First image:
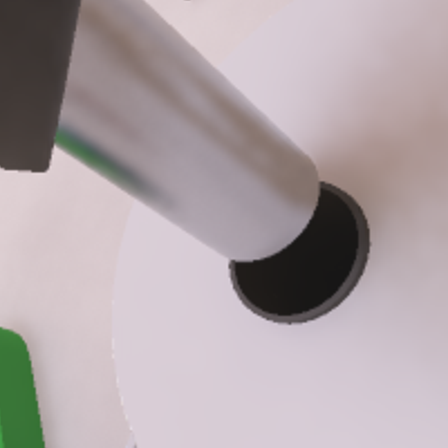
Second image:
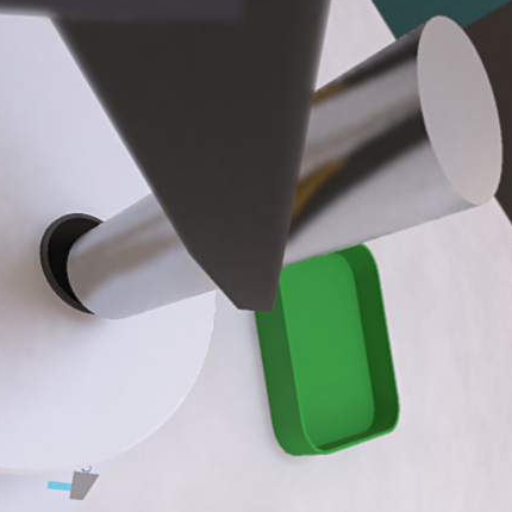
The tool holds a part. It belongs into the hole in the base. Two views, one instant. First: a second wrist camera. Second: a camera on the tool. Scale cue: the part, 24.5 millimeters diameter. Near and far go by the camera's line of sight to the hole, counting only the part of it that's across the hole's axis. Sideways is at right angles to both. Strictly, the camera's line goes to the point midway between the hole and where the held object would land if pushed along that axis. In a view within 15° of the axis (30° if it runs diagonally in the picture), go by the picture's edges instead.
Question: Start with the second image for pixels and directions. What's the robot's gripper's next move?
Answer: Tilt the part's tail end 6° away from the camera, pivoting on its tip. Shift the part 0.51 cm up in the image and 0.45 cm away from the camera. Then guide it straight in.
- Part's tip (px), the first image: [257, 201]
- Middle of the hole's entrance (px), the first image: [291, 250]
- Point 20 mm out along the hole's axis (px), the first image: [232, 219]
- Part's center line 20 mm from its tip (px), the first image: [199, 155]
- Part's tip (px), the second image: [110, 275]
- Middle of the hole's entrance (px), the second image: [91, 263]
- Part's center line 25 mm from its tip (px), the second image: [161, 251]
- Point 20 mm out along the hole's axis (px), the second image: [131, 242]
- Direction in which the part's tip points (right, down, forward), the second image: [-0.68, 0.06, 0.73]
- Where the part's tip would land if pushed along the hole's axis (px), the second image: [89, 285]
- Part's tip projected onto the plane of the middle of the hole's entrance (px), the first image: [288, 219]
